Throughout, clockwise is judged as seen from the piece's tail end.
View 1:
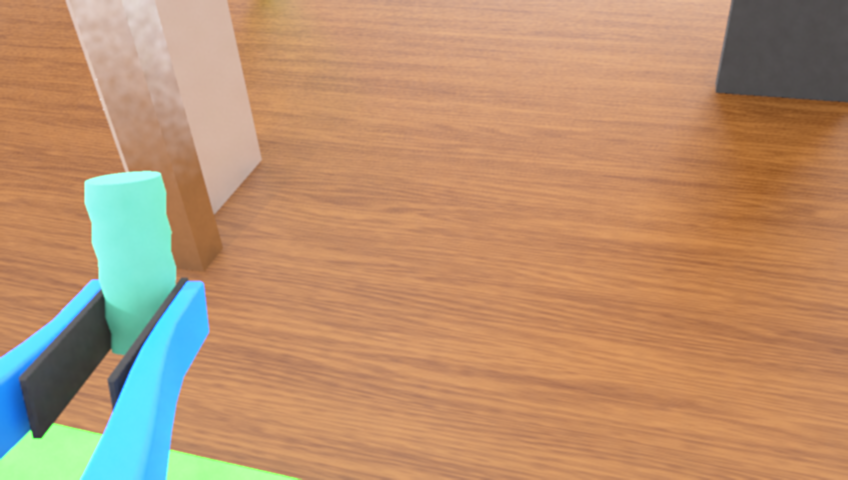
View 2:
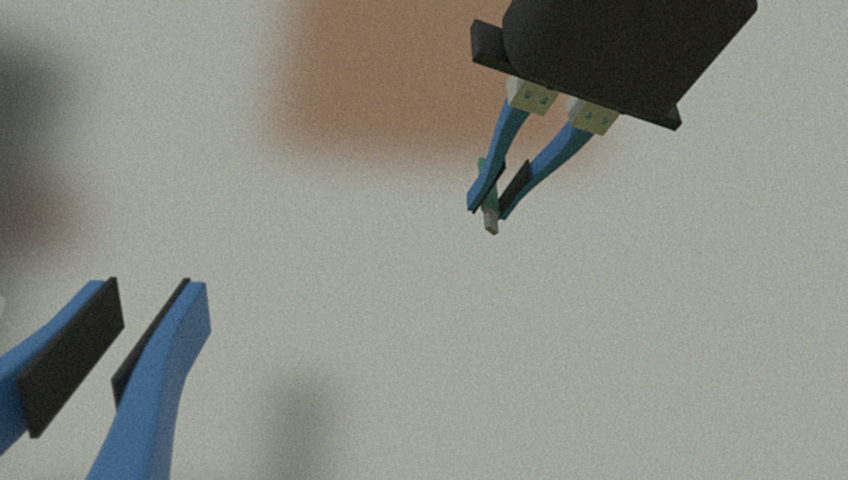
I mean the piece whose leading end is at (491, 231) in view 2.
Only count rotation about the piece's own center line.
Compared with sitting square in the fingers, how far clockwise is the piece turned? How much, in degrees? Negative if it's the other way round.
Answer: -25
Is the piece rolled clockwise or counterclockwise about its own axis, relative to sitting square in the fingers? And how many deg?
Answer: Counterclockwise, 25 degrees
